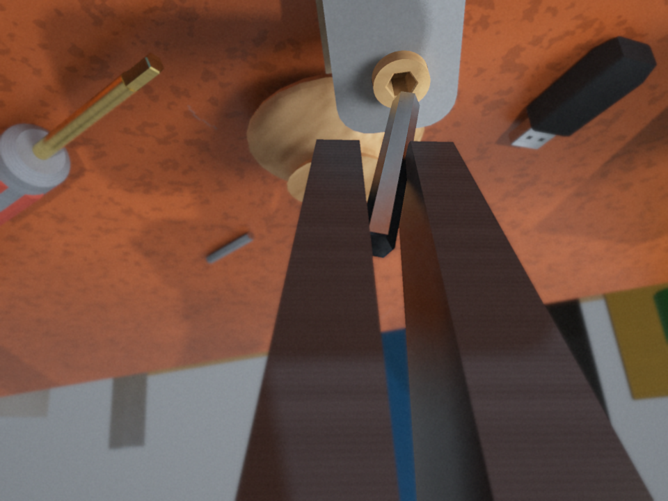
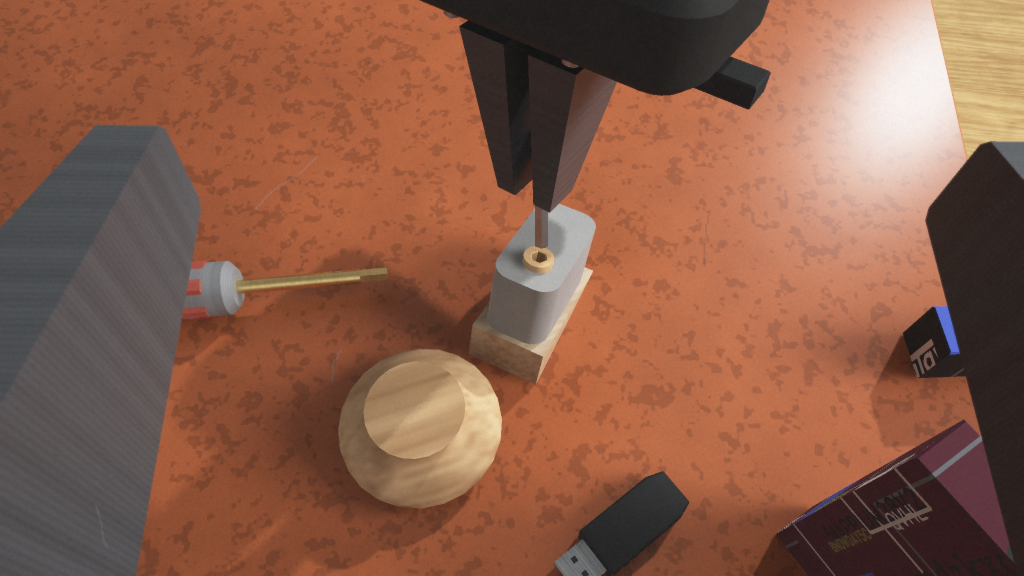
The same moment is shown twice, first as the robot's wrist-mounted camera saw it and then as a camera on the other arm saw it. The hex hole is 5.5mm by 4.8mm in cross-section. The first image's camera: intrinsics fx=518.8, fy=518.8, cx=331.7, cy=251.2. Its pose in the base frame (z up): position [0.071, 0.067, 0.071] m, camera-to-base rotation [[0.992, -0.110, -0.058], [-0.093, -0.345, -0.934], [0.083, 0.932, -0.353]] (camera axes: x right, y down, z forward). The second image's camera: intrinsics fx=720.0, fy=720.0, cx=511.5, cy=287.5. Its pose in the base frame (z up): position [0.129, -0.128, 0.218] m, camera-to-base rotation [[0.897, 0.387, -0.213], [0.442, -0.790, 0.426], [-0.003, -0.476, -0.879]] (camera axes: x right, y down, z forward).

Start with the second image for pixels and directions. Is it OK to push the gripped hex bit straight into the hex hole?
No. Swing the gripped hex bit's back end 11° right and 12° toward the camera, pivoting on its leading end. Roll it 9° counterclockwise, as seen from its back end. Then slide it straight in.

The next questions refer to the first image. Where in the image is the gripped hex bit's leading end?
[406, 102]

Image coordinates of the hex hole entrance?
[401, 85]

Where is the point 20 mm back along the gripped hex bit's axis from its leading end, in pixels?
[392, 166]

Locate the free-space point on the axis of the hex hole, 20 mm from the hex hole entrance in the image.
[418, 158]

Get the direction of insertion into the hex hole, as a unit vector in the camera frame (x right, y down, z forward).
[-0.05, -0.78, 0.62]

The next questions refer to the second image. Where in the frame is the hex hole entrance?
[539, 256]

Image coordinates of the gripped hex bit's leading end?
[541, 245]

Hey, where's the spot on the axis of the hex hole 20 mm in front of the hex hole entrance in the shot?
[548, 211]

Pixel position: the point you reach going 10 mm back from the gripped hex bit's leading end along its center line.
[541, 218]

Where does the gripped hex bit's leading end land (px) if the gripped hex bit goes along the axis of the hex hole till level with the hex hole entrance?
[539, 256]

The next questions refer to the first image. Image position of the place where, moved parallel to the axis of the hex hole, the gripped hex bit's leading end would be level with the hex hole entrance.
[402, 85]

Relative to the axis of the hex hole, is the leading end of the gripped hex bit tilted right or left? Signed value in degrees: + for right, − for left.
12

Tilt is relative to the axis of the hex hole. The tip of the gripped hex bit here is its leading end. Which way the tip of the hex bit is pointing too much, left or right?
It points too much to the right.

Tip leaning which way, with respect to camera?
Away from the camera.

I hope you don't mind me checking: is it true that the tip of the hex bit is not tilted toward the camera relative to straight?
Yes
